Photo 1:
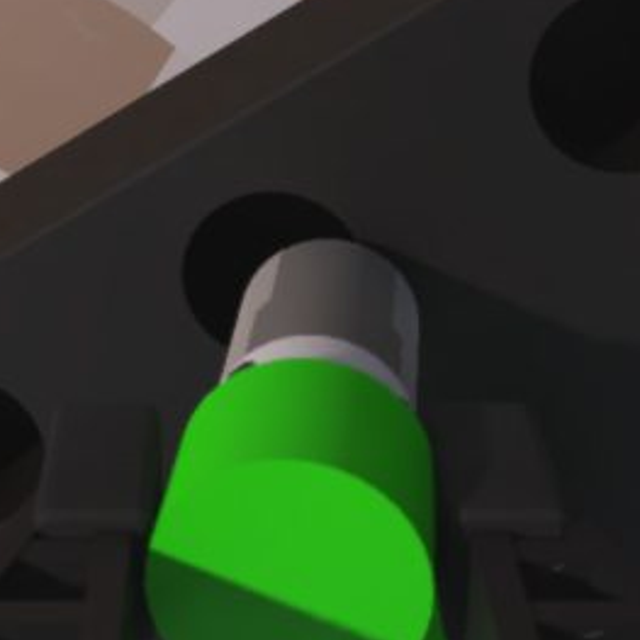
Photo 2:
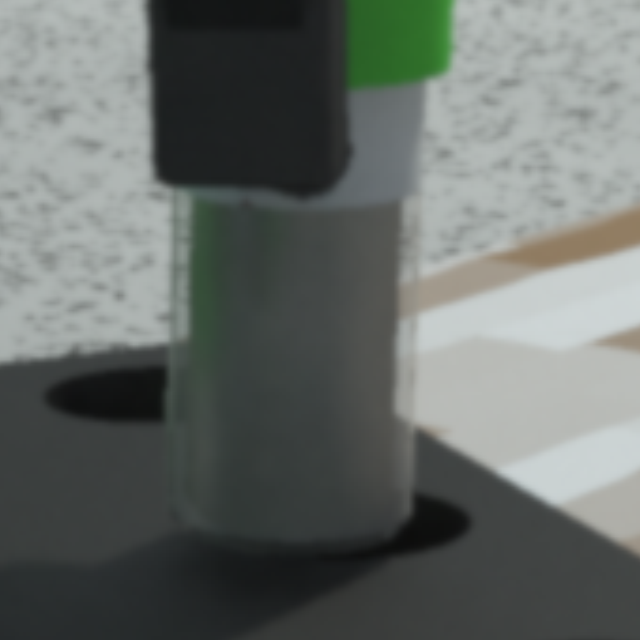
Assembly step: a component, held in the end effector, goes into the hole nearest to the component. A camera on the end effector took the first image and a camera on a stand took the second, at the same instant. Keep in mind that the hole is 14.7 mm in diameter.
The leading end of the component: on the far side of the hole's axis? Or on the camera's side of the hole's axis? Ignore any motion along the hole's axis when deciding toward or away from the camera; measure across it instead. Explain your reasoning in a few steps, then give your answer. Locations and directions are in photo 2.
Photo 2: leading end at (287, 522), hole at (346, 522)
Photo 1: leading end at (329, 317), hole at (273, 278)
Let g be the gap along the axis, d the offset away from photo 2's camera, and s the offset to the right in photo 2
s ≈ -3.4 mm
In photo 2 it looks 0.0 mm out along the axis: 0.95 g + 0.3 d = 0.0
In photo 1 it looks 5.0 mm across the axis (right is positive): -0.95 d - 0.32 s = 5.0
Solving: g = 1.3 mm, d = -4.1 mm
So: Camera's side
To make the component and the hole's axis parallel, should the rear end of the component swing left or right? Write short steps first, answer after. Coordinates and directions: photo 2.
Leading end at (287, 522)
10 mm back along its center line: (292, 353)
If it were straight, that would be at (286, 354)
The difference has a component of 5.5 px right
At about 17.65 px/mm, that's 5.5 / 17.65 = 0.3 mm
Its rear end leans asin(0.3 / 10) = 2° that way, so its leading end points left
So: Left
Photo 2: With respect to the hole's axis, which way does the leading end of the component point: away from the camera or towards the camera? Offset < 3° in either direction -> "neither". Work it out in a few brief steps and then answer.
Leading end at (287, 522)
10 mm back along its center line: (292, 353)
If it were straight, that would be at (286, 354)
The difference has a component of 0.4 px away from the camera
At about 4.48 px/mm, that's 0.4 / 4.48 = 0.1 mm
Its rear end leans asin(0.1 / 10) = 1° that way, so its leading end points towards the camera
So: neither
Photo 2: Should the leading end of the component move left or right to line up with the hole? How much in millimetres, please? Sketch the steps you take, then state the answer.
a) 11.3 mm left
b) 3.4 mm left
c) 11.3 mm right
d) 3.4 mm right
Leading end at (287, 522), hole at (346, 522)
Gap along the axis ≈ 1.3 mm
Pushed straight in, it lands at (288, 543)
Its miss has a component of 58.4 px left
Scale that way ≈ 17.21 px/mm
Offset = 58.4 / 17.21 = 3.4 mm
So: d
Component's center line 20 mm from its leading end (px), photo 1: (312, 430)
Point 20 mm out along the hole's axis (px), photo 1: (251, 391)
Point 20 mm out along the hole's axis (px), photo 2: (345, 187)
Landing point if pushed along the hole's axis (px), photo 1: (330, 311)
